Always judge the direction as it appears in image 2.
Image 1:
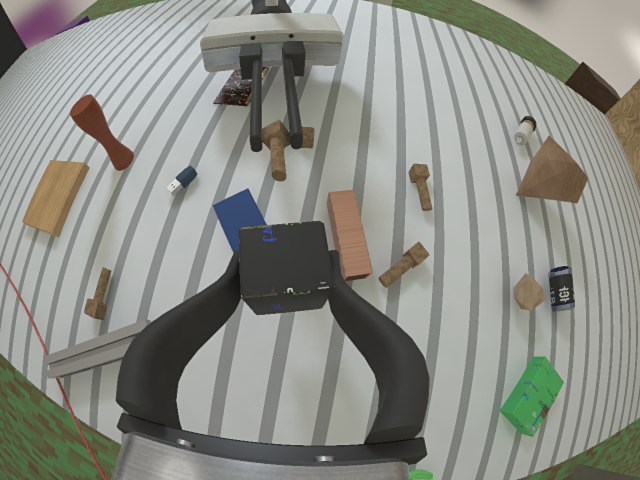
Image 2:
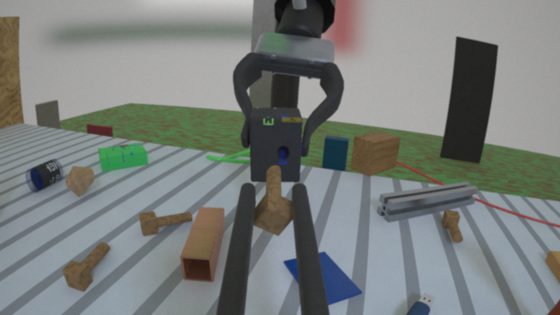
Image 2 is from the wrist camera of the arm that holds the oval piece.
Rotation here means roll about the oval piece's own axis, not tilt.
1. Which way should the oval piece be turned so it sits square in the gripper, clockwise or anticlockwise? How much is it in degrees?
anticlockwise, 31 deg
